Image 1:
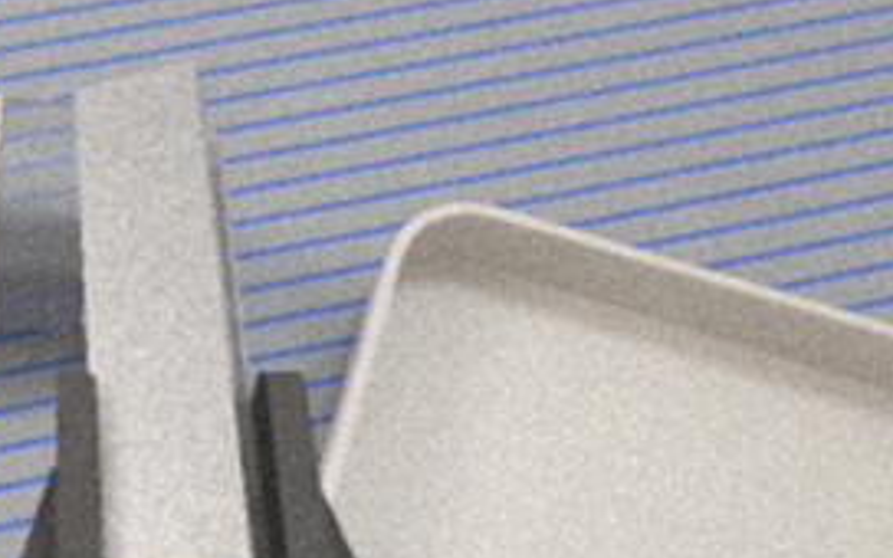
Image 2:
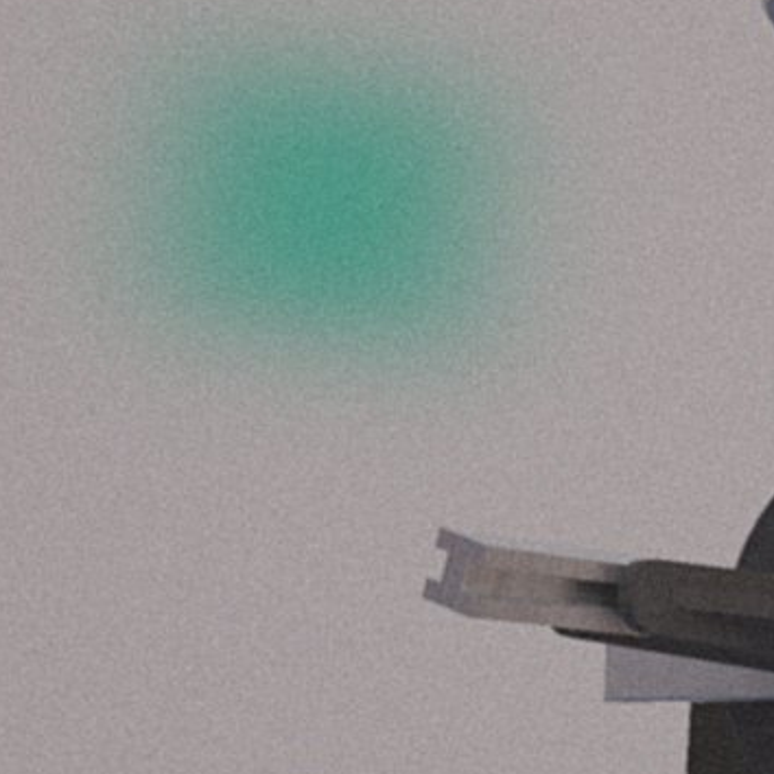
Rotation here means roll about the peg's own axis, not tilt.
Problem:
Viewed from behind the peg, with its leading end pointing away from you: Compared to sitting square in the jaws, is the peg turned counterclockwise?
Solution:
yes
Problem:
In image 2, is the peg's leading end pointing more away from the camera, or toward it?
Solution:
toward
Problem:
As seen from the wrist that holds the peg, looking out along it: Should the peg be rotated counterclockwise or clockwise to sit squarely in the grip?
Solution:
clockwise
